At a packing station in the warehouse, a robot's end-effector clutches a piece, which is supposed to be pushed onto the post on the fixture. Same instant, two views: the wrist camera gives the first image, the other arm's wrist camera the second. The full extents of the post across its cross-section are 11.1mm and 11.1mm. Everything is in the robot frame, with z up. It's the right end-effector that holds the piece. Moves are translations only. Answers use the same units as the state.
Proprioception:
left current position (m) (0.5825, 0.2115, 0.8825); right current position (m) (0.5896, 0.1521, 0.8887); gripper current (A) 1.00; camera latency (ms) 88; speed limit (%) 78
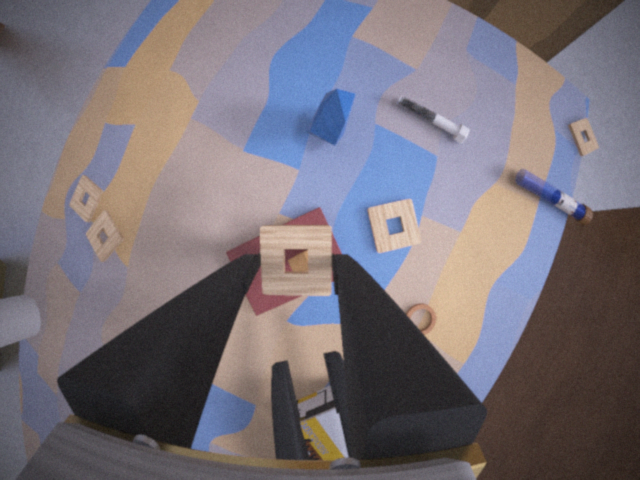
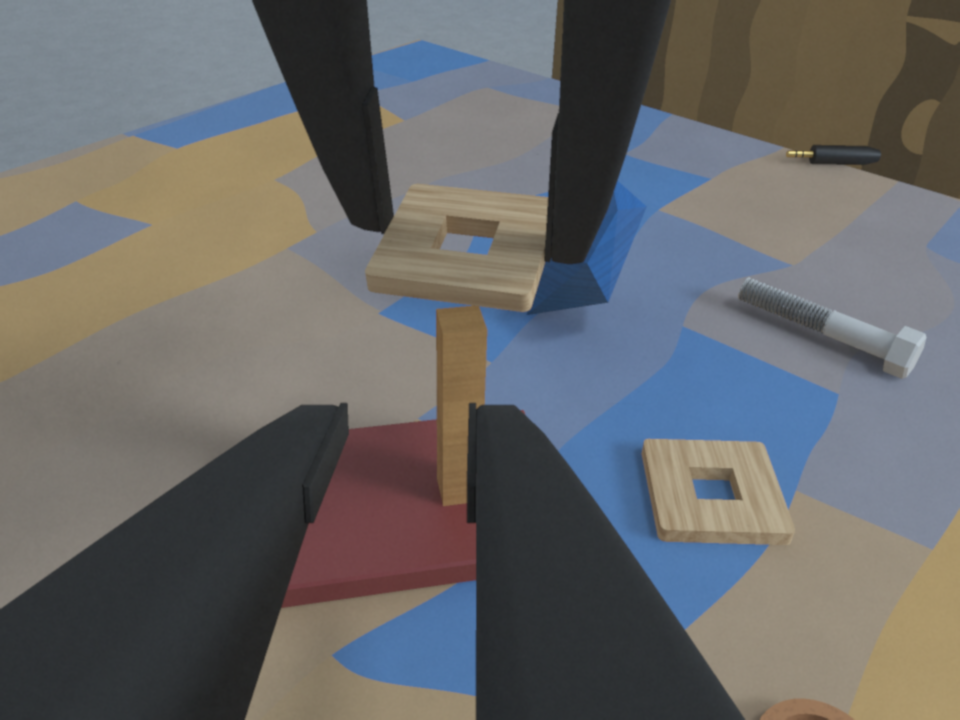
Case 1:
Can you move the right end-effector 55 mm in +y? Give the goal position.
(0.5896, 0.2071, 0.8887)
